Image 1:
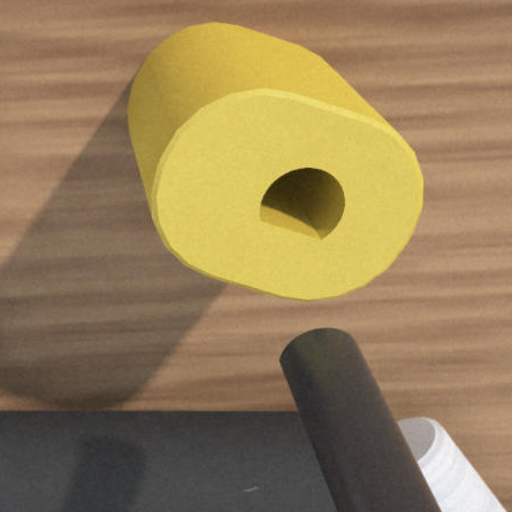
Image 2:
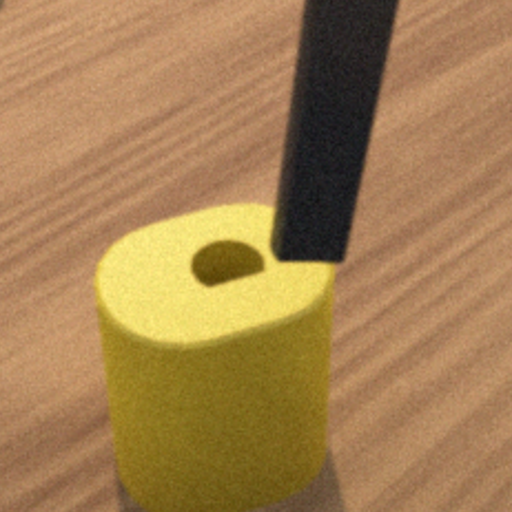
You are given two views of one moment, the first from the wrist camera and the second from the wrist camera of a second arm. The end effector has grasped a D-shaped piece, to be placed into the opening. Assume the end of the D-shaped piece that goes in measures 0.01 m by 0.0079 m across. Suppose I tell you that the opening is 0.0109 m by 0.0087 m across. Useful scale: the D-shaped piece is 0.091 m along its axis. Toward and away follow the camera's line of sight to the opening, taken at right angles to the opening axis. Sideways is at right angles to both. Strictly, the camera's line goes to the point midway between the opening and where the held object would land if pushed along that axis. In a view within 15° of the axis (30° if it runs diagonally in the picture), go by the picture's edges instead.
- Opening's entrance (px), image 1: [302, 208]
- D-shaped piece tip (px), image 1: [318, 360]
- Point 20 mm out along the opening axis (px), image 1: [340, 270]
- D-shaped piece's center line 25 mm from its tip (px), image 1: [377, 494]
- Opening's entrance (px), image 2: [227, 265]
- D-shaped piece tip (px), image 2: [308, 246]
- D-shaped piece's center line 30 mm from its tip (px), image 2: [340, 65]
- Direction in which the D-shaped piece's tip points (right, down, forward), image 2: [0.00, 0.77, 0.63]
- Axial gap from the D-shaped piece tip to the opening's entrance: 13.9 mm
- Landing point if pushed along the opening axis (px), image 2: [306, 320]
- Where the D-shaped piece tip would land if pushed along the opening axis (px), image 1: [295, 312]
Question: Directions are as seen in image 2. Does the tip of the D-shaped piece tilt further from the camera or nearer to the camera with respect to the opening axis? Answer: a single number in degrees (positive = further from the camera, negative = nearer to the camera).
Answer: 3
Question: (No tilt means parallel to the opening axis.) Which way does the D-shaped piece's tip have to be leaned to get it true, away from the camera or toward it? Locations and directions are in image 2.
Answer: Toward
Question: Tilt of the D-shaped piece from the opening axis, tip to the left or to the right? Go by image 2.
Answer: Left
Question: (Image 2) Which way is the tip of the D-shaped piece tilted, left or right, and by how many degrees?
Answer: Left, 6 degrees
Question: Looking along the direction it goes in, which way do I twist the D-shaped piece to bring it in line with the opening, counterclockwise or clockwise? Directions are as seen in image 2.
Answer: Twist it 18° counterclockwise.
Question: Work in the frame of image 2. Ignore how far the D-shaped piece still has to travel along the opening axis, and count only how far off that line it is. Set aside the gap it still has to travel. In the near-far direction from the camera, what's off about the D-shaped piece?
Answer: It's too near the camera.
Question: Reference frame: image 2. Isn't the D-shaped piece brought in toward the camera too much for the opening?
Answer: Yes
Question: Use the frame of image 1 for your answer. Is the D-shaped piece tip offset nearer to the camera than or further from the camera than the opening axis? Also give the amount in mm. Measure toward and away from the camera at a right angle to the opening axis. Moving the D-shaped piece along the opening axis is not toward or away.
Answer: Further, 13.4 mm
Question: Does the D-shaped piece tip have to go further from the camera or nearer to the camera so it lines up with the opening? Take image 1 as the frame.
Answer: Nearer
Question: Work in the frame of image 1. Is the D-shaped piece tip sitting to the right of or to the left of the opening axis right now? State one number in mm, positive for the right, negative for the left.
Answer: -7.1
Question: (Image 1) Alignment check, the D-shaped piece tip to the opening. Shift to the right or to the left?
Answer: Right
